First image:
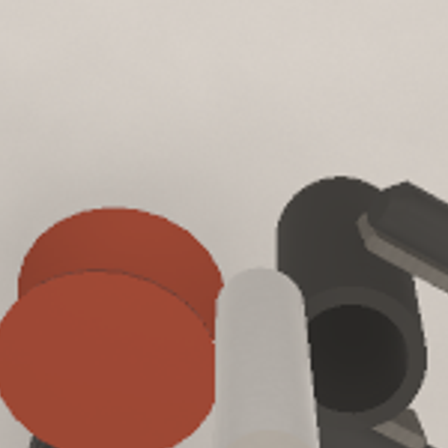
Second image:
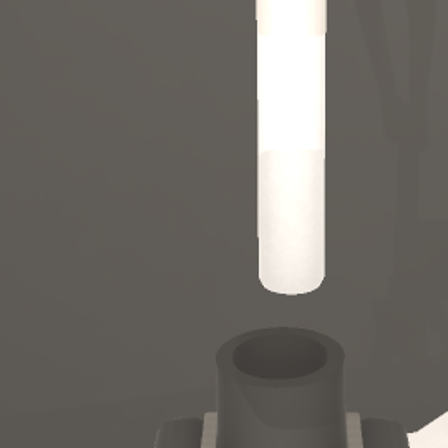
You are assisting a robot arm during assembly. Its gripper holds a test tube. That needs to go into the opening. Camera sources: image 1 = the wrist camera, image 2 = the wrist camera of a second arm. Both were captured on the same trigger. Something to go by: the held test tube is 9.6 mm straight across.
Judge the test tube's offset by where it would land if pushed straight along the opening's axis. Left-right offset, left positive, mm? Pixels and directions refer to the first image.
10 mm
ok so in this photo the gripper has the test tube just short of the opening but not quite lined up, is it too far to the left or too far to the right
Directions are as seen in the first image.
too far to the left
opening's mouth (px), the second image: (280, 355)
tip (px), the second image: (291, 281)
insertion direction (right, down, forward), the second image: [0.02, 0.99, 0.12]
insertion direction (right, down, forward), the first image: [0.01, -0.15, 0.99]
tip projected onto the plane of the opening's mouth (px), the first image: (260, 287)
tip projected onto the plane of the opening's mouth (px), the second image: (292, 313)
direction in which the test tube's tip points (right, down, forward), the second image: [0.00, 0.99, 0.15]
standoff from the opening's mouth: 5 mm
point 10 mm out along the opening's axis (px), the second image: (278, 283)
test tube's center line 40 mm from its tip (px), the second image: (291, 12)
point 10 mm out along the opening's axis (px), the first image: (354, 400)
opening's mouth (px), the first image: (350, 358)
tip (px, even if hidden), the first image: (259, 306)
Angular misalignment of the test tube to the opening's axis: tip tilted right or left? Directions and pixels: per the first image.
left
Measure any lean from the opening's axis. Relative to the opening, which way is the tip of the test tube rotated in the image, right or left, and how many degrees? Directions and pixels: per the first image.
Left, 2 degrees
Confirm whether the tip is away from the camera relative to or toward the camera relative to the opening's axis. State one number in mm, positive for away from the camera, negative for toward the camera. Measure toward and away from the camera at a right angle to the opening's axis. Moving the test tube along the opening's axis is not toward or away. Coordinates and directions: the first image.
-9
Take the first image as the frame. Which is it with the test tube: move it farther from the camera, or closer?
Move it farther from the camera, 9 mm.
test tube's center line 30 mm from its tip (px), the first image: (266, 441)
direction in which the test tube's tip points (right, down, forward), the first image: [-0.02, -0.16, 0.99]
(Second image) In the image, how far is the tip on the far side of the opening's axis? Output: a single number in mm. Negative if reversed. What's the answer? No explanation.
13
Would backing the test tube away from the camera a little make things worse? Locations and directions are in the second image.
Yes
